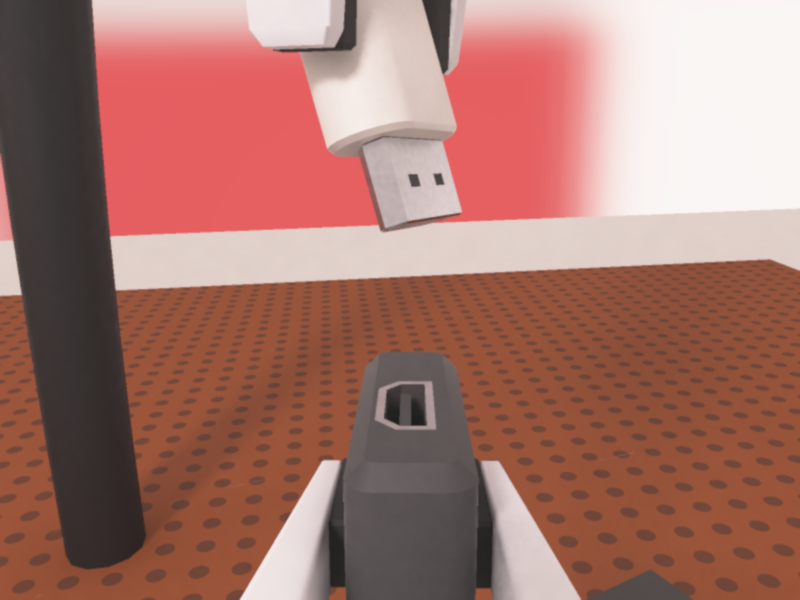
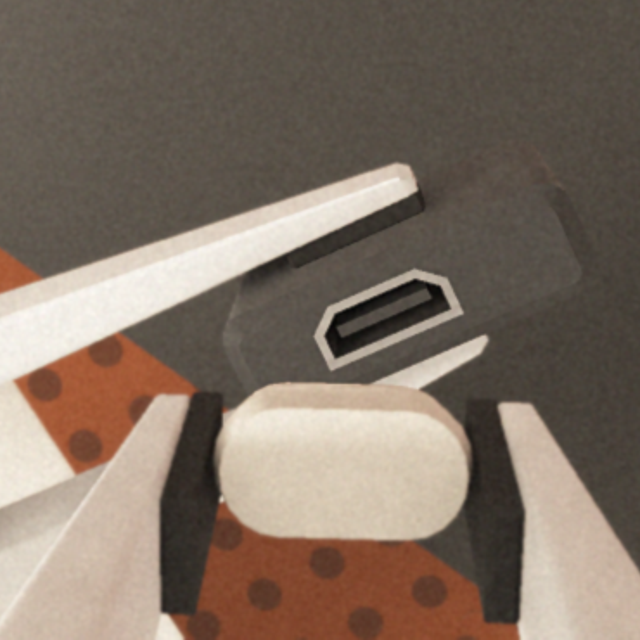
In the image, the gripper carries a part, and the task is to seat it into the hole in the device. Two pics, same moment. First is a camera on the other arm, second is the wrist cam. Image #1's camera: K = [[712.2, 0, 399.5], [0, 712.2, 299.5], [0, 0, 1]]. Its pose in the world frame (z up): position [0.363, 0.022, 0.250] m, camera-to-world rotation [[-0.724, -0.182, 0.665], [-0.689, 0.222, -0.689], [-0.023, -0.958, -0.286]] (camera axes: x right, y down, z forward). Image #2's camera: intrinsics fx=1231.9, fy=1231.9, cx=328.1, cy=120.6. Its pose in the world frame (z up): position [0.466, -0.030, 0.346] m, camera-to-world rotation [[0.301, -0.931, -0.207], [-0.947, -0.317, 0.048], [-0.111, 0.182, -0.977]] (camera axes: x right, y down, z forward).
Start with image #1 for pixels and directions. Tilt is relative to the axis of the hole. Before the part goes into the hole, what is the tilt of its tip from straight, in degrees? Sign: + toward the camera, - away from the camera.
+9°
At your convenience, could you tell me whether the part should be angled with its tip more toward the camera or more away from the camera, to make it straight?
Away
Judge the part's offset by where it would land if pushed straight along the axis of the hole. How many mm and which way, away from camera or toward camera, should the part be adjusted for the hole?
5.4 mm away from the camera.
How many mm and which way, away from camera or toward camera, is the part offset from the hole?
5.4 mm toward the camera.
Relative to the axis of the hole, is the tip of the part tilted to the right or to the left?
Right
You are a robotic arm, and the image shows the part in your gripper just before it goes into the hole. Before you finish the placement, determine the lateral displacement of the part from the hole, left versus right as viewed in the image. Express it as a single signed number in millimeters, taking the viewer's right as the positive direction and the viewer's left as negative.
+1.6 mm
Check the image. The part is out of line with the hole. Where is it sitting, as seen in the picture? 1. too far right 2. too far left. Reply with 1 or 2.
1
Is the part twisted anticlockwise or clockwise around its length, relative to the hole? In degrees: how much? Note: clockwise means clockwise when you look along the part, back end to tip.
26° clockwise
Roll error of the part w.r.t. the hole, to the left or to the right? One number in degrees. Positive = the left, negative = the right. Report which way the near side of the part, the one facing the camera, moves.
26
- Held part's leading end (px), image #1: (419, 224)
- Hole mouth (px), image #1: (405, 403)
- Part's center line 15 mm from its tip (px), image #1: (382, 89)
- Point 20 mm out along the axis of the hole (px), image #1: (405, 242)
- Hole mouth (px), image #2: (383, 315)
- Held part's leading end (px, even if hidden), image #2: (341, 429)
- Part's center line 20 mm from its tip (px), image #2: (342, 454)
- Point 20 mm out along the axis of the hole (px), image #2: (385, 382)
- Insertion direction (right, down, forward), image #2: [0.04, -0.17, 0.99]
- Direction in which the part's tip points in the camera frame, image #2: [0.00, 0.15, 0.99]
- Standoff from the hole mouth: 22.7 mm
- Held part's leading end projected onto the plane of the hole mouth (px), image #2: (346, 346)
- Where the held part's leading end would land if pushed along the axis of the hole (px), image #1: (419, 420)
